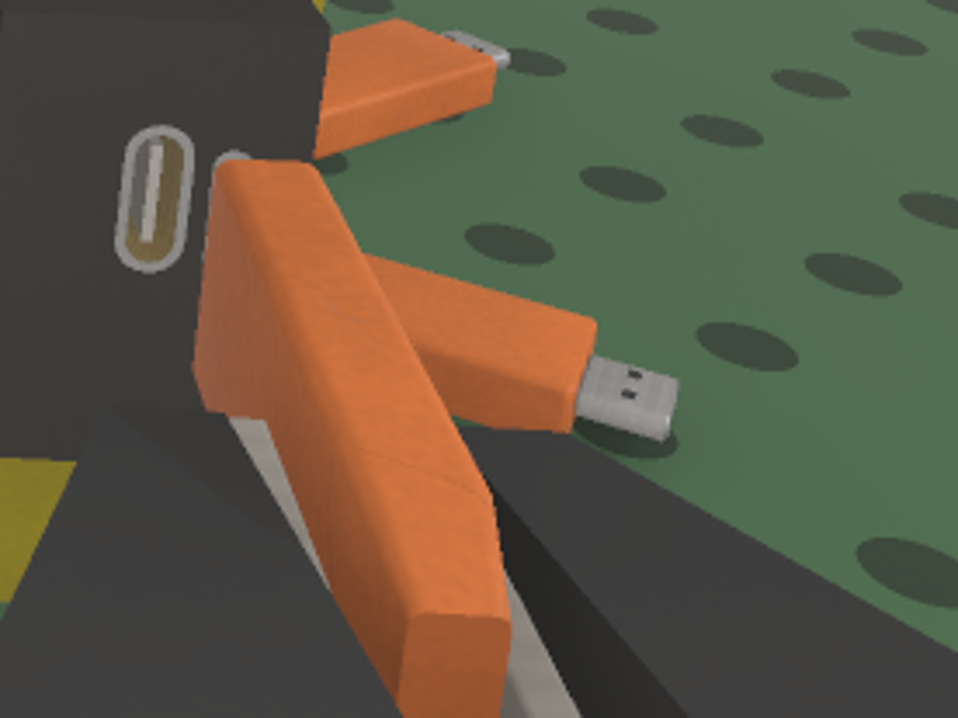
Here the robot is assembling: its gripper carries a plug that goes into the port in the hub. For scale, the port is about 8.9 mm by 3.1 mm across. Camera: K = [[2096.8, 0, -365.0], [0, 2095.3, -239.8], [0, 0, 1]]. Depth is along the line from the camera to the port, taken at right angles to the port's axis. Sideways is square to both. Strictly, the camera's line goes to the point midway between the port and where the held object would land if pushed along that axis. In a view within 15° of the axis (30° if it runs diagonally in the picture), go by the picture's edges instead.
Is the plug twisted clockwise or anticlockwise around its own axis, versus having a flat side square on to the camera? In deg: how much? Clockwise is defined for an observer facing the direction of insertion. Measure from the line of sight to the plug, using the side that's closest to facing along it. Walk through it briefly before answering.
Across its tip, its midline runs from (207, 210) to (249, 212)
Square to the camera, that would run from (208, 218) to (248, 204)
So it's rolled about 26° clockwise
=> Clockwise, 26°
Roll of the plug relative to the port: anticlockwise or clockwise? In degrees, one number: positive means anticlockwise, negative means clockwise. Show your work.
Across its tip, its midline runs from (207, 210) to (249, 212)
Matched to the port, that would run from (207, 210) to (249, 213)
So it's rolled about 1° anticlockwise
=> 1
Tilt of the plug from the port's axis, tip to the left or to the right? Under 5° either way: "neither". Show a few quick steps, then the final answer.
Tip at (228, 211)
30 mm back along its center line: (359, 518)
If it were straight, that would be at (383, 514)
The difference has a component of 22.7 px to the left
At about 21.71 px/mm, that's 22.7 / 21.71 = 1.0 mm
Its tail end leans asin(1.0 / 30) = 2° that way, so its tip points to the right
=> neither
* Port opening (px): (154, 199)
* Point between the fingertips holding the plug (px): (319, 458)
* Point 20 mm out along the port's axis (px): (231, 371)
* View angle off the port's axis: 29°
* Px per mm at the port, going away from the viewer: 14.3
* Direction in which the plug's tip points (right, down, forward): [0.07, -0.27, 0.96]
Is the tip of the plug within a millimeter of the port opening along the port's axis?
No
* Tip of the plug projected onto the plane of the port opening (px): (207, 170)
